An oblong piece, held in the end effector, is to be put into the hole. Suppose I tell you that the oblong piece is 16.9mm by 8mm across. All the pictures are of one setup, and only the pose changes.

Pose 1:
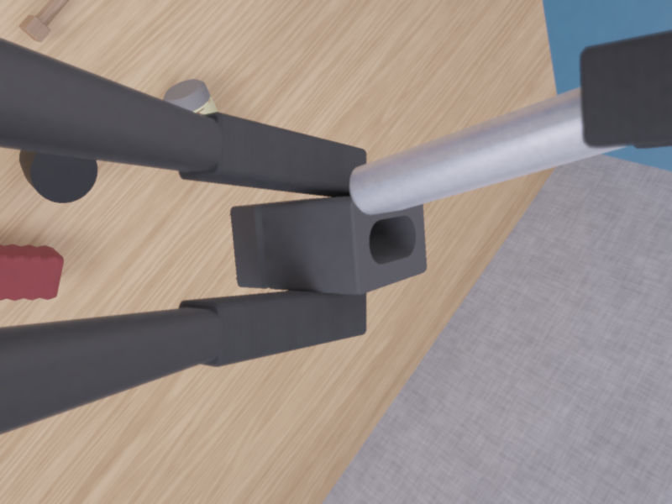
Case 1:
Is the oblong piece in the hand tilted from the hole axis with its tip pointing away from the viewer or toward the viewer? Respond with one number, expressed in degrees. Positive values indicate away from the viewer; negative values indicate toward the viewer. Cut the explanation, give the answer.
+2

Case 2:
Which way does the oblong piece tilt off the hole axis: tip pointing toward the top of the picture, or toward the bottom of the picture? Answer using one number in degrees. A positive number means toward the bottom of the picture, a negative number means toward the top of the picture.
+11
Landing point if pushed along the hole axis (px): (354, 191)

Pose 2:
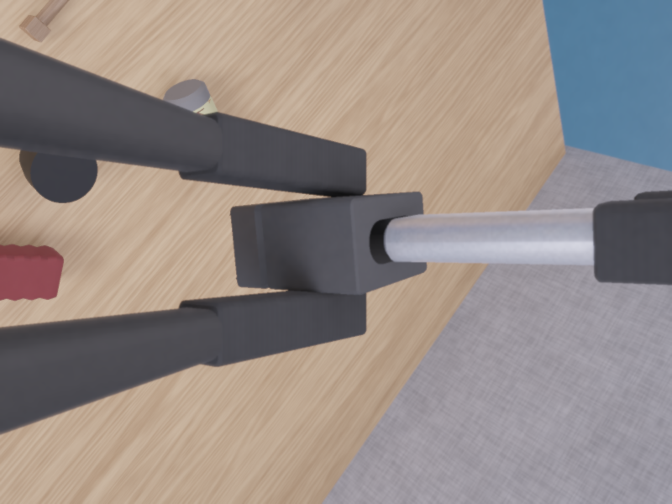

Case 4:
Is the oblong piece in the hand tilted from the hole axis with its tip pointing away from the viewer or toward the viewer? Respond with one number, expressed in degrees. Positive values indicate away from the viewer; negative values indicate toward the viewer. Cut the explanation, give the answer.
-1

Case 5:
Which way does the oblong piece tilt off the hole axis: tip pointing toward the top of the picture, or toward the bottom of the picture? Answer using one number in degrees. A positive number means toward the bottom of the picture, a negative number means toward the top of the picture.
0
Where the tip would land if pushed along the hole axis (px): (399, 237)

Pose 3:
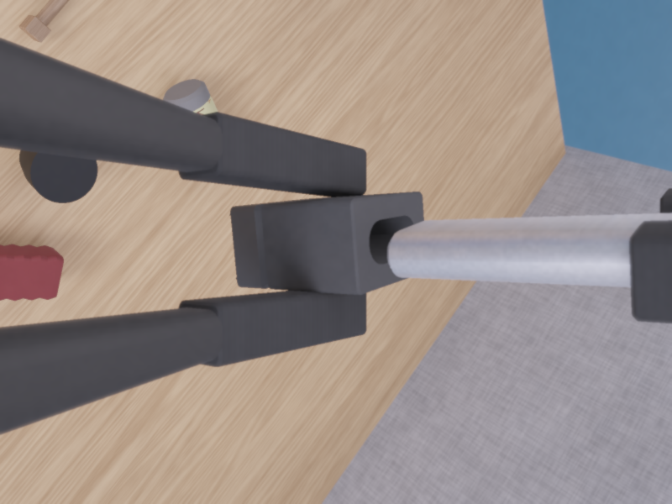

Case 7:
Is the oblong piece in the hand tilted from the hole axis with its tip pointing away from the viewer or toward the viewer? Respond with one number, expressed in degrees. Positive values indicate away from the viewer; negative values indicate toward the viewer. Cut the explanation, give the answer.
+1

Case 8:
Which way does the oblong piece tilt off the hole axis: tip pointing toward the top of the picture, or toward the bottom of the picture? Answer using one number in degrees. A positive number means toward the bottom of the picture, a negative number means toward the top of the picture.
0
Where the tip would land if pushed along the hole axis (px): (380, 247)

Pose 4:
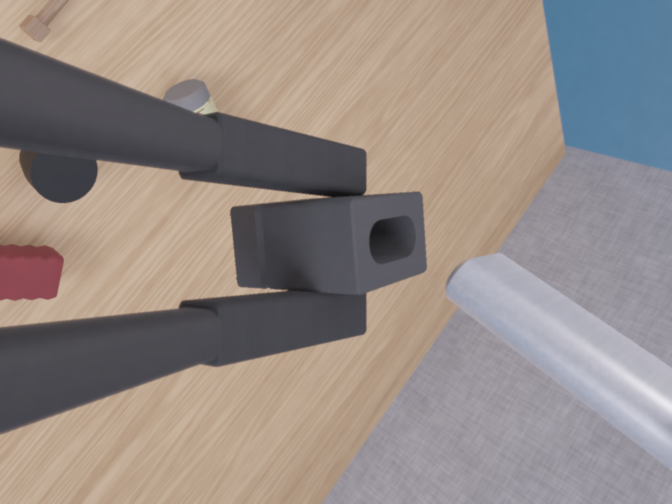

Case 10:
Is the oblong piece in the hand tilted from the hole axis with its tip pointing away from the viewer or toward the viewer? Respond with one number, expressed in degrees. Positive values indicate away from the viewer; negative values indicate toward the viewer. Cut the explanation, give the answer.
0

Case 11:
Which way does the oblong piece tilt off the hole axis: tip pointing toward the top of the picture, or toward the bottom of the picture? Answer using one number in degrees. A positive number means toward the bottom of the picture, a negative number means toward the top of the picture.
-33
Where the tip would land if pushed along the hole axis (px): (385, 269)

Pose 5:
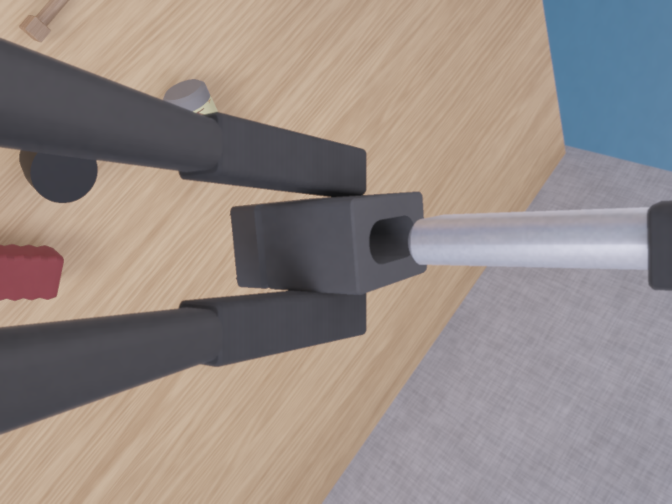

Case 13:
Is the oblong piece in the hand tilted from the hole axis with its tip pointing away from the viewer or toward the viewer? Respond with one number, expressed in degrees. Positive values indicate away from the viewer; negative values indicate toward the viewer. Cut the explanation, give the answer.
0

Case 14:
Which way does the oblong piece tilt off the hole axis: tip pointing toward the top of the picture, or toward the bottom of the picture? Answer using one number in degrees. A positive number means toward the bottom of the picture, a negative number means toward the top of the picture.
0
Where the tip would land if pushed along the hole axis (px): (393, 239)

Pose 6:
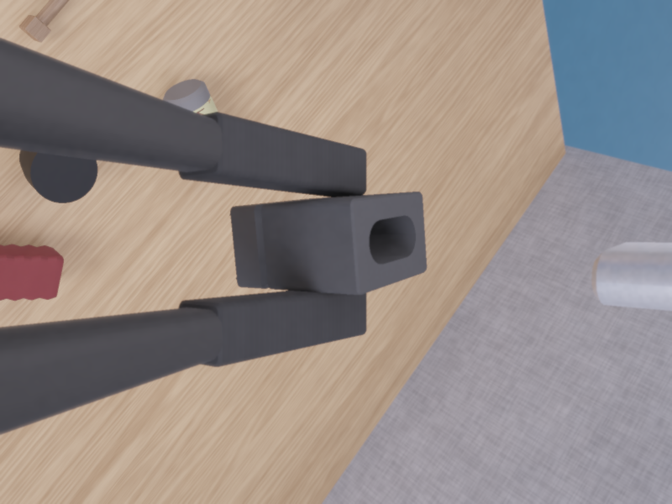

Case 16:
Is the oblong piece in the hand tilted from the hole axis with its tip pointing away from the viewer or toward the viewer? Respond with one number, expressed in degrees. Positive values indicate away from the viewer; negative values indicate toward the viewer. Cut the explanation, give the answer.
+7

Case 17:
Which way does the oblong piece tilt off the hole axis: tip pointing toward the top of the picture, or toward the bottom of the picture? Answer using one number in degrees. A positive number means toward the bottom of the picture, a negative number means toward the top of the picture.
-1
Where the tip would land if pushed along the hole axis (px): (395, 266)

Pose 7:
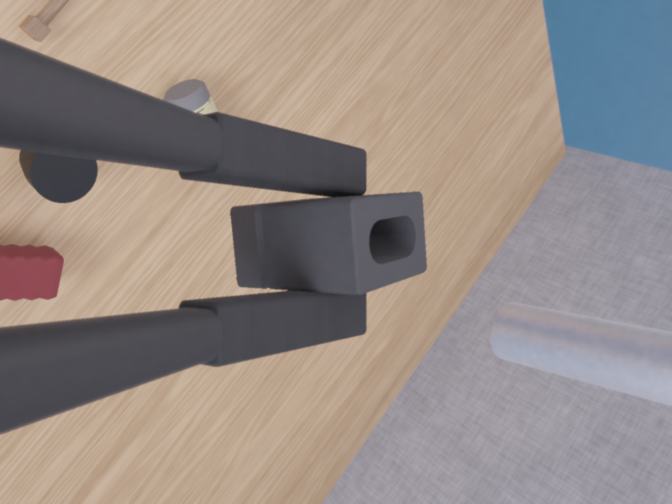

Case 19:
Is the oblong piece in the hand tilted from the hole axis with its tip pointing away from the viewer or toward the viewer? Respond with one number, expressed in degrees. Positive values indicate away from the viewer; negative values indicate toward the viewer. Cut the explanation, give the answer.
+12

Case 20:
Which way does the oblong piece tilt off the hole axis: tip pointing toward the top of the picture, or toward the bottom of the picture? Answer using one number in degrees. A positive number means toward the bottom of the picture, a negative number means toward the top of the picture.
-6
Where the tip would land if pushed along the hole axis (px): (360, 317)

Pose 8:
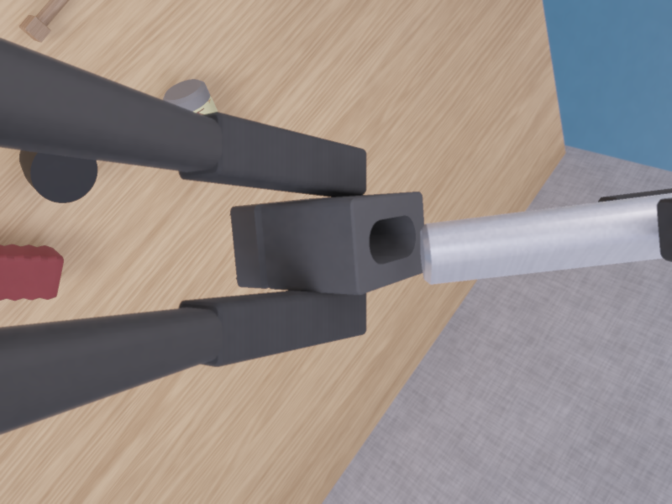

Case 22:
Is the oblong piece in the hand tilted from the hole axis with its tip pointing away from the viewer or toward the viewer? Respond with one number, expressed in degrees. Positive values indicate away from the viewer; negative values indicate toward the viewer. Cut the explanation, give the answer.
-32

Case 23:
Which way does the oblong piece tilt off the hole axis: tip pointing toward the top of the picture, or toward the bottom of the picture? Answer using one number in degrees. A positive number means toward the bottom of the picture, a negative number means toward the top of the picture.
+7
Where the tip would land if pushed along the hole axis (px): (396, 255)
